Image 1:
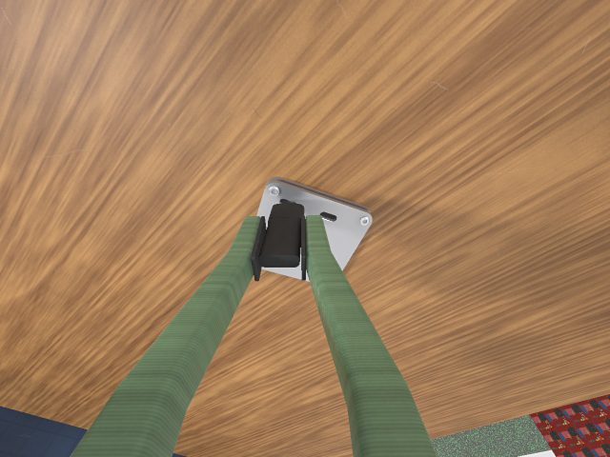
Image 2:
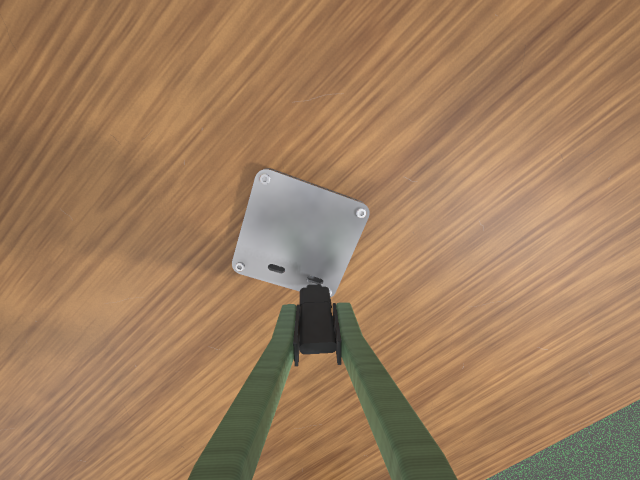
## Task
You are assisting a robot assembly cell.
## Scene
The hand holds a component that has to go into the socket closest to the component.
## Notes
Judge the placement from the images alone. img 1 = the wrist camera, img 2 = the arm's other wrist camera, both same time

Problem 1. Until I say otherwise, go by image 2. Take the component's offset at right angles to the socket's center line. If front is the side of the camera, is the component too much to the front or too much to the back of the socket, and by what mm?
Too much to the back, 1.8 mm.
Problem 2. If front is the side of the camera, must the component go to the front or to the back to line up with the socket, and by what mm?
To the front, 1.8 mm.
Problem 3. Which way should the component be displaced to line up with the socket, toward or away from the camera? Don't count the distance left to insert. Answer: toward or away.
toward
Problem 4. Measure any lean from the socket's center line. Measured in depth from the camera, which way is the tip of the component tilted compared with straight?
Toward the camera
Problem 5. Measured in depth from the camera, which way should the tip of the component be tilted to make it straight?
Away from the camera
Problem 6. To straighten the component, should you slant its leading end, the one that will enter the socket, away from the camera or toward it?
away
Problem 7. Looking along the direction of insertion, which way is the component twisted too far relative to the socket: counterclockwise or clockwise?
counterclockwise
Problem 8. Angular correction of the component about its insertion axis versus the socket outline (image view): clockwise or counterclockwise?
clockwise
